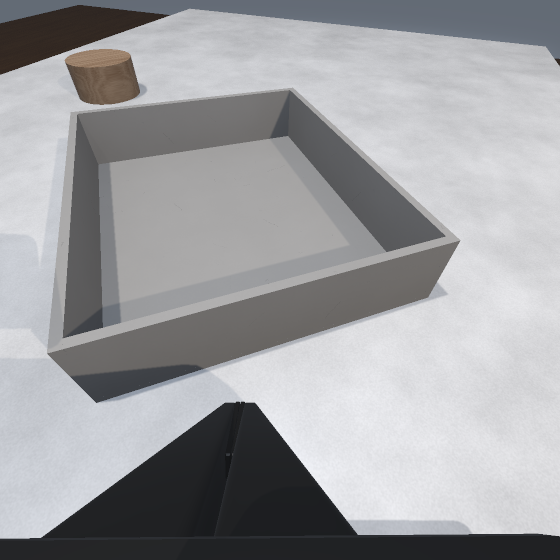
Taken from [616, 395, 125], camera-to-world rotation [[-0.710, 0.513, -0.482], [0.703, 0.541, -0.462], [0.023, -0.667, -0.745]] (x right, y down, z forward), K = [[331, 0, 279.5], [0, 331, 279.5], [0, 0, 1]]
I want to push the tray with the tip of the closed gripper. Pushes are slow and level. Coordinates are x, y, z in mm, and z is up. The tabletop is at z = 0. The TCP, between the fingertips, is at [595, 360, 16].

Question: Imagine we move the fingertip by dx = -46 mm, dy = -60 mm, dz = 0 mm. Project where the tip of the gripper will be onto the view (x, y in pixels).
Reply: [232, 252]

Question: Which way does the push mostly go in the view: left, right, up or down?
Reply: up

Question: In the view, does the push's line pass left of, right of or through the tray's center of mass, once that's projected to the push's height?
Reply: Through it

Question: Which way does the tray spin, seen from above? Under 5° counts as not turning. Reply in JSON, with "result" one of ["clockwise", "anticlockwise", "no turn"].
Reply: {"result": "no turn"}

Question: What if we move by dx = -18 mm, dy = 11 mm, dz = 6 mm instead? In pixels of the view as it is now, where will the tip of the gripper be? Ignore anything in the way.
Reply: [304, 389]

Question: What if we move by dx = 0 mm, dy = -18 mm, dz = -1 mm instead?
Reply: [206, 375]
